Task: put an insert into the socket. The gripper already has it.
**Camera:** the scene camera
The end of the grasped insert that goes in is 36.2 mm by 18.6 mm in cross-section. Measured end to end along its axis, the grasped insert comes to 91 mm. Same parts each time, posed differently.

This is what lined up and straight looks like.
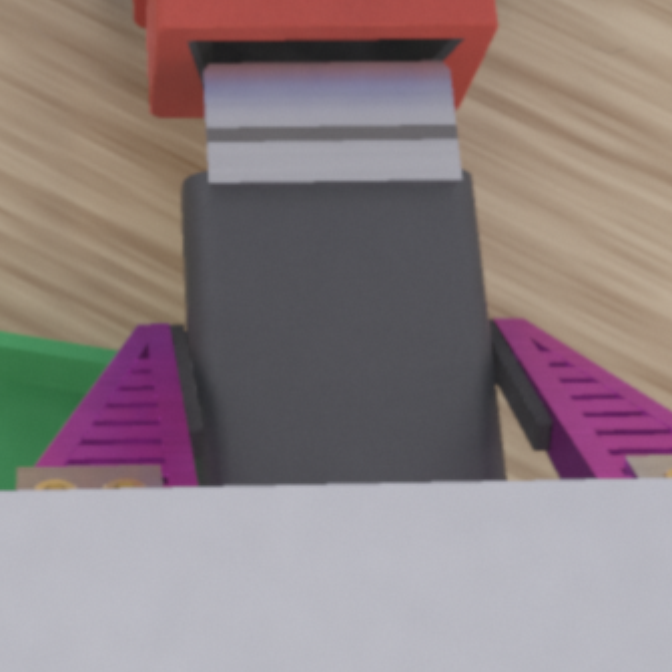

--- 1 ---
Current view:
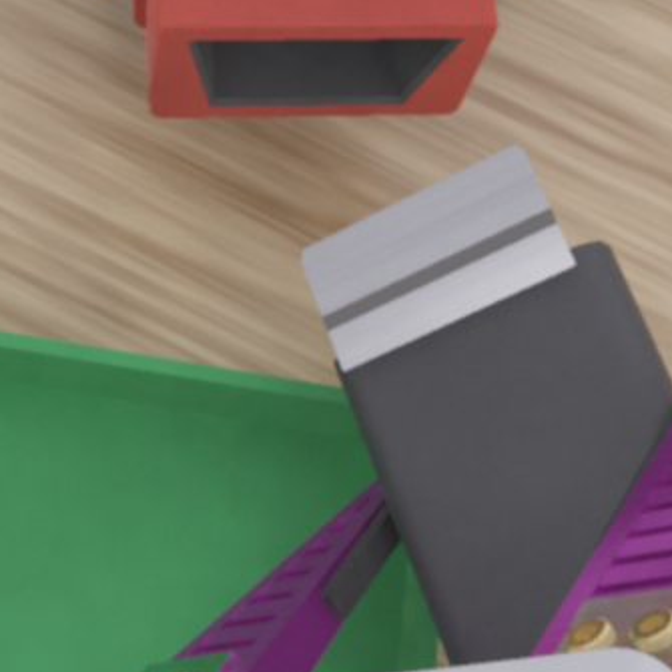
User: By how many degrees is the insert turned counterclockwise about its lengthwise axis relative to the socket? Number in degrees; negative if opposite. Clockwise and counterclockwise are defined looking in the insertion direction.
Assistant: +33.4
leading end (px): (427,207)
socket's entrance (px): (316,73)

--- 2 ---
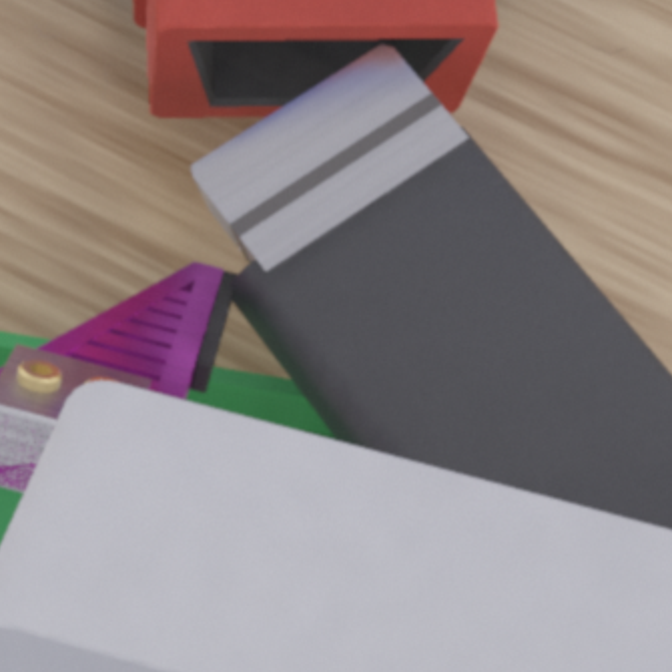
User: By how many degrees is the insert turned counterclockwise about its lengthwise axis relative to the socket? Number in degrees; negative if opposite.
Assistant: +0.9
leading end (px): (281,130)
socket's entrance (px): (316,73)

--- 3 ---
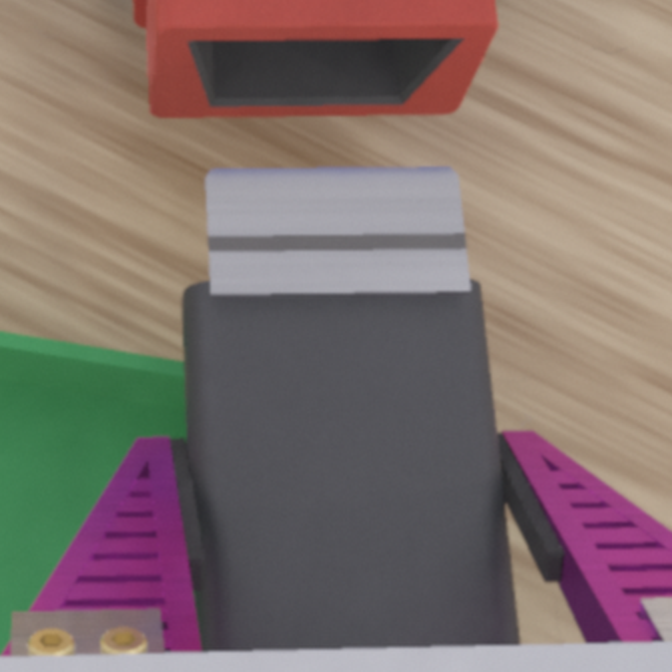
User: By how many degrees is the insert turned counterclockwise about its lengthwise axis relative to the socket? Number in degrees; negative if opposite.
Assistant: 0.0
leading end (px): (322,191)
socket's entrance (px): (316,73)
